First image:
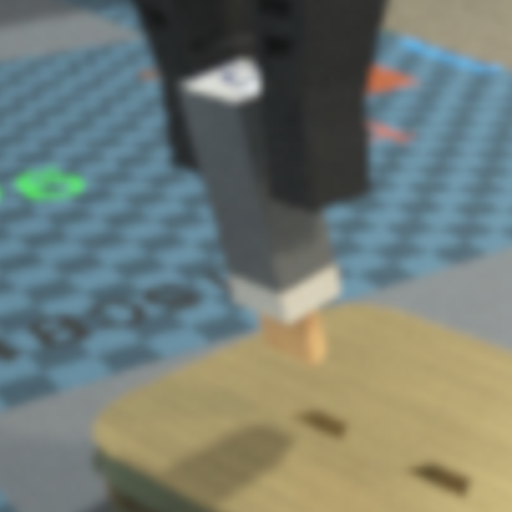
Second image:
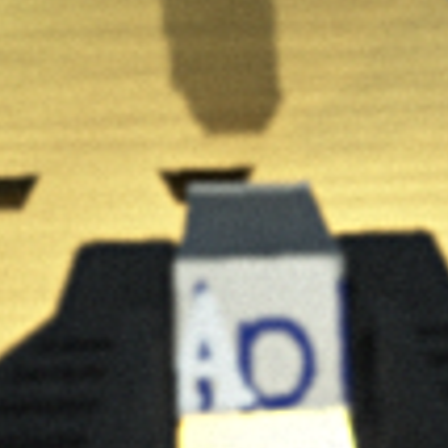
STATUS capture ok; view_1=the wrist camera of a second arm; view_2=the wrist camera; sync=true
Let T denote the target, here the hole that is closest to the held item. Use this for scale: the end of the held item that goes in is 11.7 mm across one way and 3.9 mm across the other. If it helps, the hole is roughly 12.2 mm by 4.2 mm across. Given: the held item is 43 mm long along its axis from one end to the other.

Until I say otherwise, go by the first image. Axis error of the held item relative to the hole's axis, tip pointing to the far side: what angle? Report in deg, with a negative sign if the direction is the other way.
+4
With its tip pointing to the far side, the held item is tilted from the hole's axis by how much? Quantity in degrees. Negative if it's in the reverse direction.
+4
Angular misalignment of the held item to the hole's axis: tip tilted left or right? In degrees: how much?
Right, 5°
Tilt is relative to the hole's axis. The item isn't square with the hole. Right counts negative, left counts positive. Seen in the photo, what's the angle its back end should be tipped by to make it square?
-5°
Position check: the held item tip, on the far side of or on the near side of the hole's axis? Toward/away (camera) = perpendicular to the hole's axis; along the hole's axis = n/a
Far side
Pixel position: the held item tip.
[299, 351]
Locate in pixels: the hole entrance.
[323, 422]
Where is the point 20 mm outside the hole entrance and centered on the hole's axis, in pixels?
[310, 308]
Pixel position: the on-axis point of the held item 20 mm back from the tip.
[273, 235]
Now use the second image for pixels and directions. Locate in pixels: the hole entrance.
[207, 185]
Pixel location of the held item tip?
[248, 219]
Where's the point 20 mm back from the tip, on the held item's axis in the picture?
[253, 262]
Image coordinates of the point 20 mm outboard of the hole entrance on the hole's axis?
[204, 239]
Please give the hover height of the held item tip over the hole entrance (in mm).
10.9 mm
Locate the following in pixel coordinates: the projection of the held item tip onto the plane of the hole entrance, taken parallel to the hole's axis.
[246, 191]
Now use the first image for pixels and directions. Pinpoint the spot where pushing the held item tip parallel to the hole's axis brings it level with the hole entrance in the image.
[307, 411]
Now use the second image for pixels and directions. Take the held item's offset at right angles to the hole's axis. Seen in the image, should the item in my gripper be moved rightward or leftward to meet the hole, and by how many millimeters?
Leftward, 4.7 mm
